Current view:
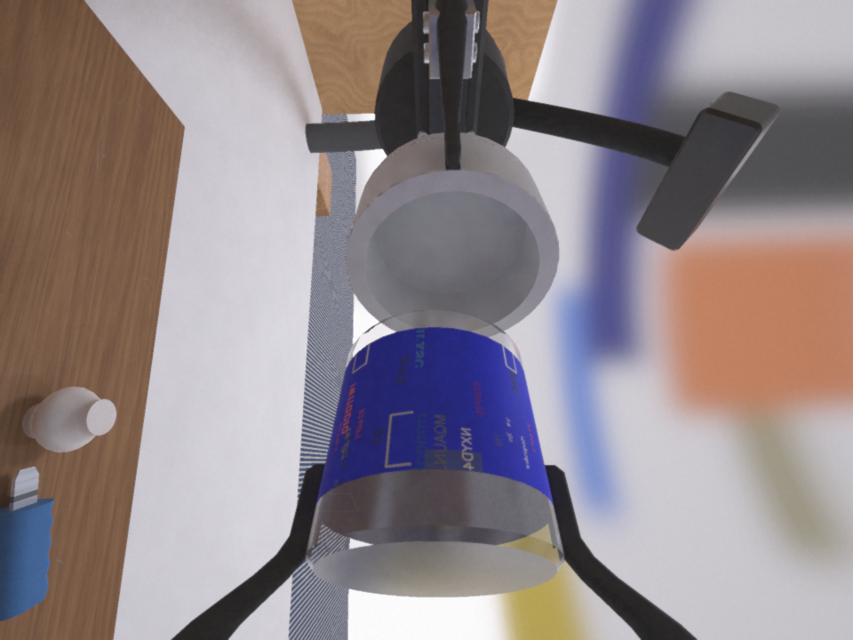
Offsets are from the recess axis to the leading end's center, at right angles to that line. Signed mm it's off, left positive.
6.7 mm

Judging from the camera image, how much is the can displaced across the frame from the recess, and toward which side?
6.7 mm toward the left

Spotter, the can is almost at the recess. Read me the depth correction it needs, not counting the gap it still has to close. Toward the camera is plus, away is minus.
+22.2 mm

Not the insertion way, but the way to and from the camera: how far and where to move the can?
22.2 mm closer to the camera
